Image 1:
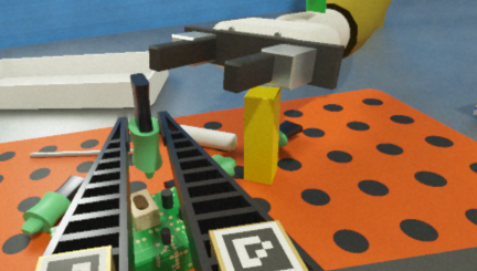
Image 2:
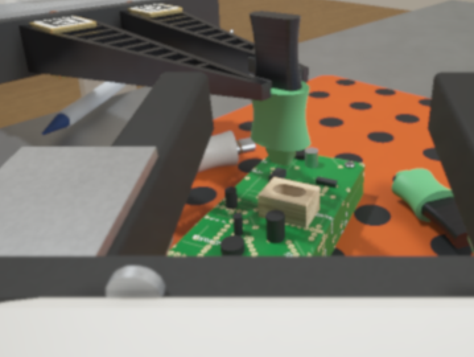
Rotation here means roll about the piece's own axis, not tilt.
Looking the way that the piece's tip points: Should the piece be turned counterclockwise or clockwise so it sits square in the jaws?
clockwise
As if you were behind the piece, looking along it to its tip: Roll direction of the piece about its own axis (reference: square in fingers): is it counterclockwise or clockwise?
counterclockwise
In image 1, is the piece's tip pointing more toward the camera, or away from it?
away
